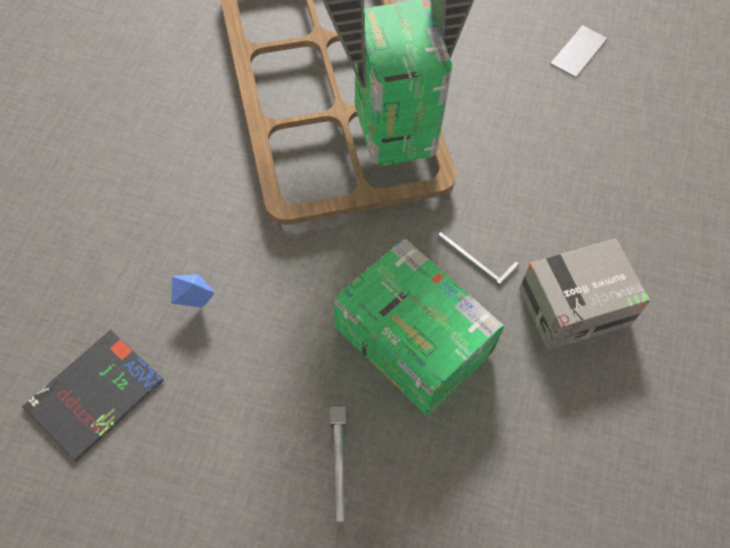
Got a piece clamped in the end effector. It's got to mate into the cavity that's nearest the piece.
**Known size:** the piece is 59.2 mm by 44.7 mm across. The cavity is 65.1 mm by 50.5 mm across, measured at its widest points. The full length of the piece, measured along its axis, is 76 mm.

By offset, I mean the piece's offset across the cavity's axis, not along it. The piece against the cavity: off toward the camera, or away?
away
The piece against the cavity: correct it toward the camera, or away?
toward the camera
